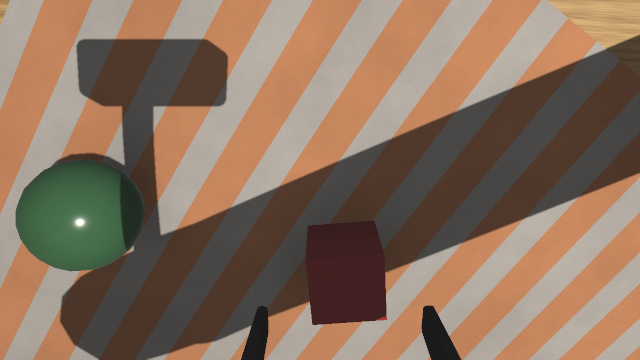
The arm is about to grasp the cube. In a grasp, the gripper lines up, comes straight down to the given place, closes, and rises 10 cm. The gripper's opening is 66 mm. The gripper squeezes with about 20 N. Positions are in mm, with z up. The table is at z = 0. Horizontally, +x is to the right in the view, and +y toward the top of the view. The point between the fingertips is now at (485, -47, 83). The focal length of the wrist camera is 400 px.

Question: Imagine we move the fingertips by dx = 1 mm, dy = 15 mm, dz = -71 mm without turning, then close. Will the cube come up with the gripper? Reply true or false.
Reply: false
